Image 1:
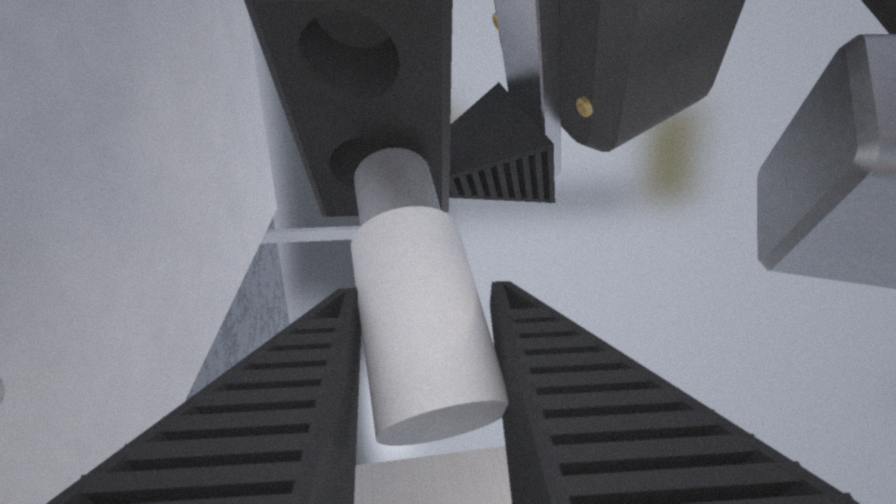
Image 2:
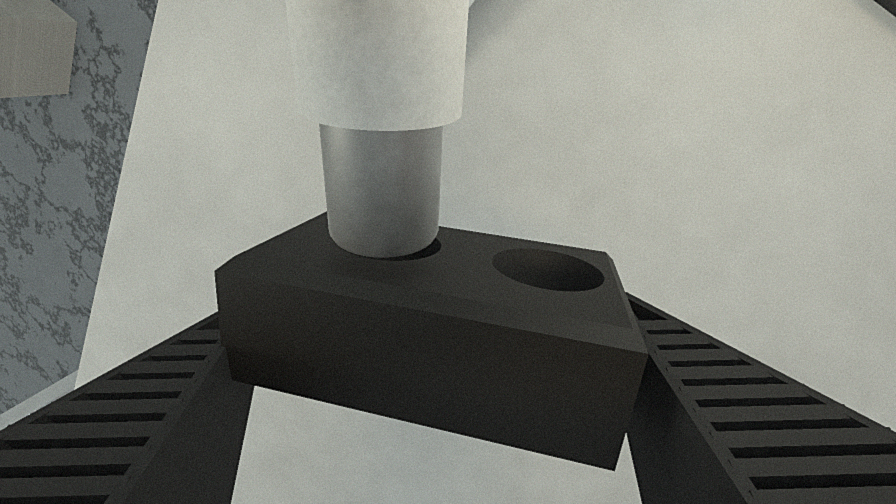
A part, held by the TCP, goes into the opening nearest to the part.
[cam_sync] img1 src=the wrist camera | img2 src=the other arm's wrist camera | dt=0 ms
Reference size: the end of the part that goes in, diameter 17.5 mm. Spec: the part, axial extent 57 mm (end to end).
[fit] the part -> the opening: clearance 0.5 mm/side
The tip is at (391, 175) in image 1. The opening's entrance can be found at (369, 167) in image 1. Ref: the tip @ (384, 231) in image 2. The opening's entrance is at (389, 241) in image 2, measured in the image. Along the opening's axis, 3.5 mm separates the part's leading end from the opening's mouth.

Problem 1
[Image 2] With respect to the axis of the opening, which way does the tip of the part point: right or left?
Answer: right
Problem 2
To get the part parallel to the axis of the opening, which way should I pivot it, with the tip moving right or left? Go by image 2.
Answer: left
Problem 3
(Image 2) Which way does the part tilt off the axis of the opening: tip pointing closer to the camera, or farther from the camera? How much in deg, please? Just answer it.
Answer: 9 degrees farther
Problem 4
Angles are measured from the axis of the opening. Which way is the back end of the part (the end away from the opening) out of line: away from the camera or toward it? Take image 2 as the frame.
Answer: Toward it
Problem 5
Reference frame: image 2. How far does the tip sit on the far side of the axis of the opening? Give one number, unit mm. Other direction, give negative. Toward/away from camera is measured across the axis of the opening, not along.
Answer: -5.4
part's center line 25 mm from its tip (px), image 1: (410, 264)
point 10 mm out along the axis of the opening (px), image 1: (367, 199)
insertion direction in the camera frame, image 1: [-0.05, -0.83, 0.55]
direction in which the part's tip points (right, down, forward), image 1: [-0.22, -0.81, 0.54]
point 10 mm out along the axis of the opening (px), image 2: (392, 186)
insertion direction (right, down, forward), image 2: [-0.09, 0.94, 0.34]
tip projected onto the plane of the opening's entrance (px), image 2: (383, 251)
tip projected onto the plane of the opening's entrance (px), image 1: (392, 164)
